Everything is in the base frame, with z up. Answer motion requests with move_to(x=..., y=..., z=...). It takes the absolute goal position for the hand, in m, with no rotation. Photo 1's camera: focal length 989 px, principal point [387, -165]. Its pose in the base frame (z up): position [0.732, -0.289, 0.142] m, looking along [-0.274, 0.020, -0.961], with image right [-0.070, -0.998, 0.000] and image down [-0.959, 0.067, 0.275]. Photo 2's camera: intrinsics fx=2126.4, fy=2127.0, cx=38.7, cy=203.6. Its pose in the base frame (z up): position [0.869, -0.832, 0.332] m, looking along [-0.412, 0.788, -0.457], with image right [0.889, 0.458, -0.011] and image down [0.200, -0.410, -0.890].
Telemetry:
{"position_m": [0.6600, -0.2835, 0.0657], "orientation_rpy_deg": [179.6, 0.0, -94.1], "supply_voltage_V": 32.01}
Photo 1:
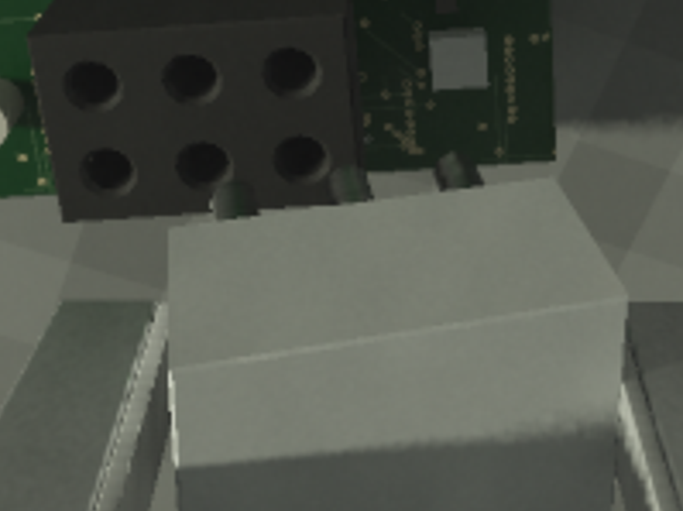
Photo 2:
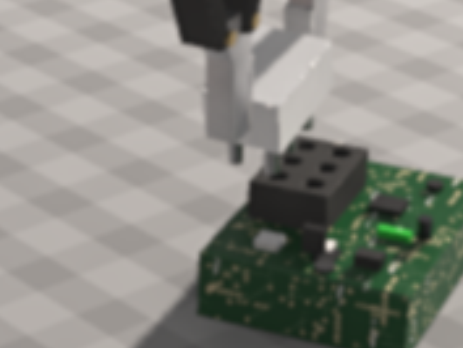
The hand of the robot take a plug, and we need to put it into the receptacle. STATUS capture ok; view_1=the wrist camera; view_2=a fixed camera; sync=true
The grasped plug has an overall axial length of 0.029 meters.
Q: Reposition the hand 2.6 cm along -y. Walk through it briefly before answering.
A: Now at [0.6600, -0.2835, 0.0657]
Move by [0.0000, -0.0260, 0.0000]
x: 0.6600 + 0.0000 = 0.6600
y: -0.2835 - 0.0260 = -0.3095
z: 0.0657 + 0.0000 = 0.0657
Final answer: move_to(x=0.6600, y=-0.3095, z=0.0657)
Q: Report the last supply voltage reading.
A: 32.01 V
